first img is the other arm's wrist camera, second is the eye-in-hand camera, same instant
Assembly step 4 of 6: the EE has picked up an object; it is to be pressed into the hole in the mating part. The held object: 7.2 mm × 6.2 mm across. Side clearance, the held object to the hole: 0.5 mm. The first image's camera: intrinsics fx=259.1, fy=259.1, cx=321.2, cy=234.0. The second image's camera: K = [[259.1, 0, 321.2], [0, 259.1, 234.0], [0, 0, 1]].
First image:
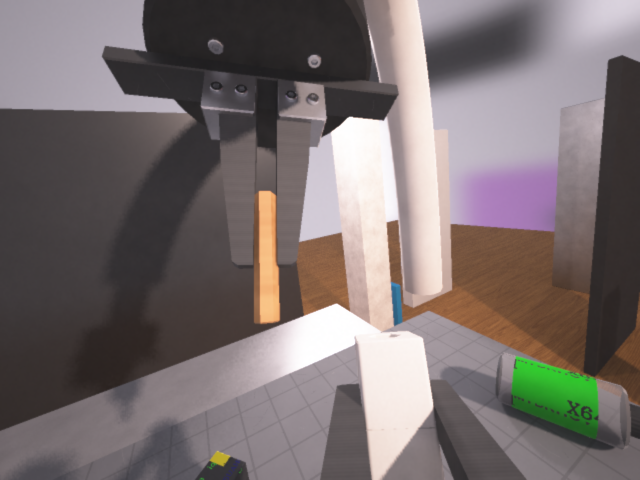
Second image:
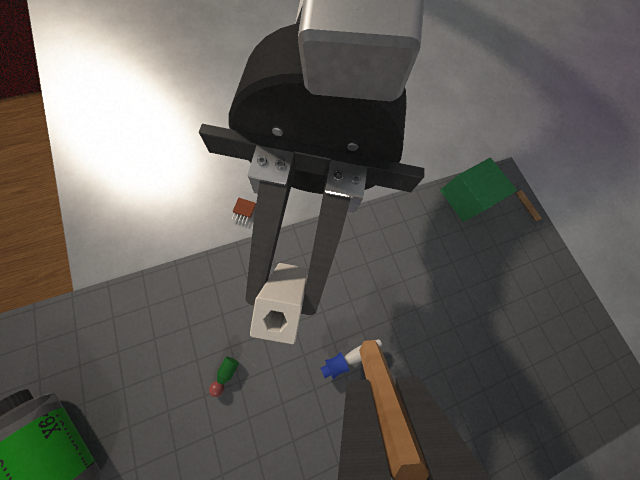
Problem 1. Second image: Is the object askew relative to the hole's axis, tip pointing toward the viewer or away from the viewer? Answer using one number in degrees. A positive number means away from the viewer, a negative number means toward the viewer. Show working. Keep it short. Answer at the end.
If it were straight, the object would be seen about 33° from end-on
It's seen about 33° from end-on
Its back end leans 33 - 33 = 0°
=> 0
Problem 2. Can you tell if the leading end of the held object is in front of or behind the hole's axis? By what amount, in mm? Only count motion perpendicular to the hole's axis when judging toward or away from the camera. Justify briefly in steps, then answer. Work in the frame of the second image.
The second image: tip at (369, 348), hole at (275, 321)
The first image: tip at (267, 322), hole at (384, 335)
Let g be the gap along the axis, d the offset away from the second image's camera, and s the offset to the right in the second image
s ≈ 31.8 mm
In the second image it looks -1.7 mm out along the axis: 0.47 g + 0.83 d - 0.31 s = -1.7
In the first image it looks 4.9 mm out along the axis: 0.99 g + 0.12 d - 0.04 s = 4.9
Solving: g = 5.4 mm, d = 6.8 mm
=> 6.8 mm behind
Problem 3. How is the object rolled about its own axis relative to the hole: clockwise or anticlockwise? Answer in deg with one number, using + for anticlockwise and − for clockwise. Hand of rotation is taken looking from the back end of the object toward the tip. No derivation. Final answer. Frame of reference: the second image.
+16
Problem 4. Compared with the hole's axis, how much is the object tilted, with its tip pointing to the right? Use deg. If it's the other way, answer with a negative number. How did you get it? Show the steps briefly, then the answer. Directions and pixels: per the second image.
Tip at (369, 348)
30 mm back along its center line: (395, 429)
If it were straight, that would be at (395, 429)
The difference has a component of 0.2 px to the right
At about 4.67 px/mm, that's 0.2 / 4.67 = 0.0 mm
Its back end leans asin(0.0 / 30) = 0° that way
=> 0
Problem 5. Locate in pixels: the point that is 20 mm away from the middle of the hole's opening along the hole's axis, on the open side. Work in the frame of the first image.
(375, 262)
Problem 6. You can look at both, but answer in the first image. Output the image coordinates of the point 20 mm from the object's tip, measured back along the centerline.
(265, 253)
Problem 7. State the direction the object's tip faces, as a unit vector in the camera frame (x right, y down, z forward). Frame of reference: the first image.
[0.07, 0.96, -0.26]
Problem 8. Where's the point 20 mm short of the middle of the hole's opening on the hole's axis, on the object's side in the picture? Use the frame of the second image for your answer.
(262, 356)
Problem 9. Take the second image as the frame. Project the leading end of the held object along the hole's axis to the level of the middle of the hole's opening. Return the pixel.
(366, 339)
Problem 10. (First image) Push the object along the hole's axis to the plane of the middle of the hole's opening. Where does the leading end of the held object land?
(267, 343)
